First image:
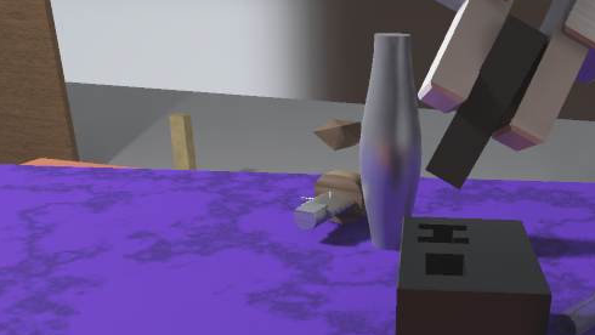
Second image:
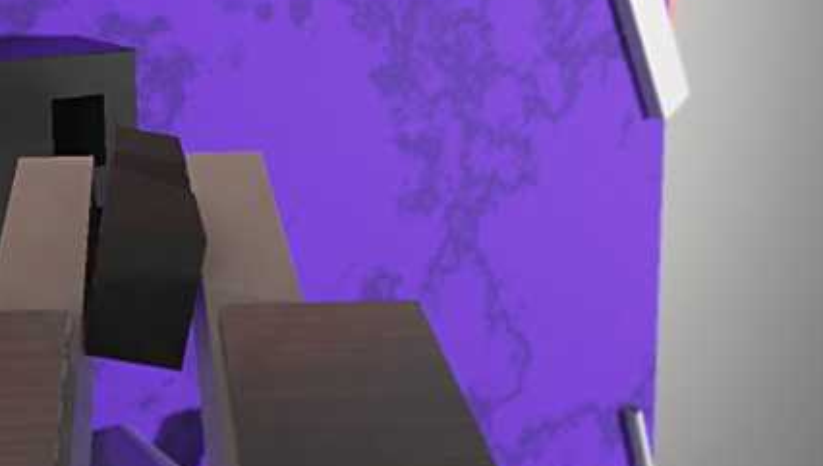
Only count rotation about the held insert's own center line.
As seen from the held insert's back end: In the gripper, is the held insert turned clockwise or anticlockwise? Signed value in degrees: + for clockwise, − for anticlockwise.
11.9
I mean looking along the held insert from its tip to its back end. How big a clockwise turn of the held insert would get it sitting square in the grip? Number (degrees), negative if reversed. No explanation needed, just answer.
11.9
